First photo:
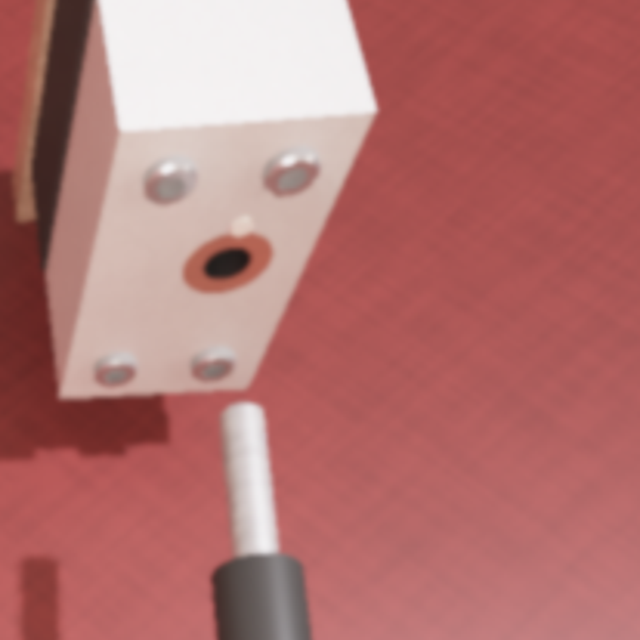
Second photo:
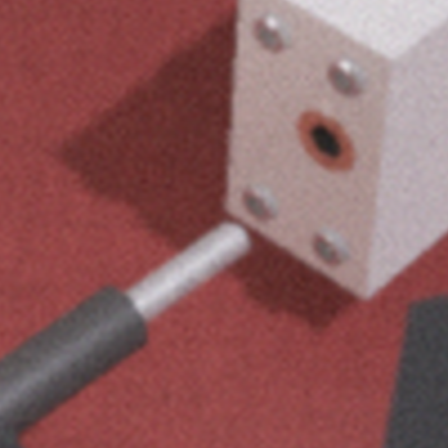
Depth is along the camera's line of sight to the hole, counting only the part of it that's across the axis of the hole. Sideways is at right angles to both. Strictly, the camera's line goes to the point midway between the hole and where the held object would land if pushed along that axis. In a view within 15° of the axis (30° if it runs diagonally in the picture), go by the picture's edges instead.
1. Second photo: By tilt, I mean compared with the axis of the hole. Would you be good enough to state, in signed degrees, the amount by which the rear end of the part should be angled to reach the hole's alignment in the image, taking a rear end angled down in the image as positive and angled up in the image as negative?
+3°

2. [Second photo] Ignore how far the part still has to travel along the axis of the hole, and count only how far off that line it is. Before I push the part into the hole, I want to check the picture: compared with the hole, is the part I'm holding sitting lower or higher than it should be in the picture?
lower

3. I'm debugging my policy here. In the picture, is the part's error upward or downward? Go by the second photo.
Downward

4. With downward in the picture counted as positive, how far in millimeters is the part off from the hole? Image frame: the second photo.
+2.2 mm

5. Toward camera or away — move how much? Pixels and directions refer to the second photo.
3.4 mm toward the camera.

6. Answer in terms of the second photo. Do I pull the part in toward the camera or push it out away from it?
Pull it in toward the camera, 3.4 mm.

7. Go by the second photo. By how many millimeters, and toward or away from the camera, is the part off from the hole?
3.4 mm away from the camera.

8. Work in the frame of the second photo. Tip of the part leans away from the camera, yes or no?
No

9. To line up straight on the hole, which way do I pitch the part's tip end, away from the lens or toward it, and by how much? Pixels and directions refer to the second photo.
Away from the lens, 2°
